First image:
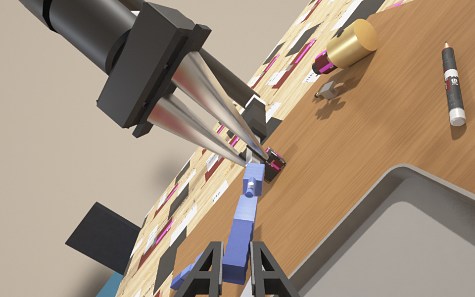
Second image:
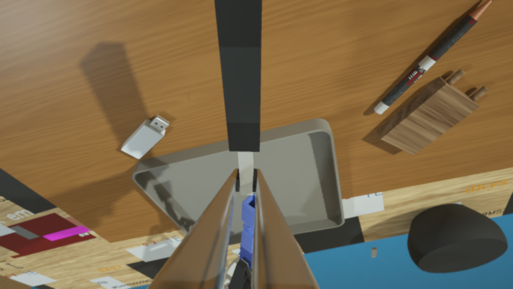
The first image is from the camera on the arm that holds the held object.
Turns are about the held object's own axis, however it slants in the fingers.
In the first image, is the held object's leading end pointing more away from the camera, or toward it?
Away
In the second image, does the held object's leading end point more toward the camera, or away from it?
Toward
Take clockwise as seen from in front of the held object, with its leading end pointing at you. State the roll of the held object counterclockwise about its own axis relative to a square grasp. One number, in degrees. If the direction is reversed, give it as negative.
0
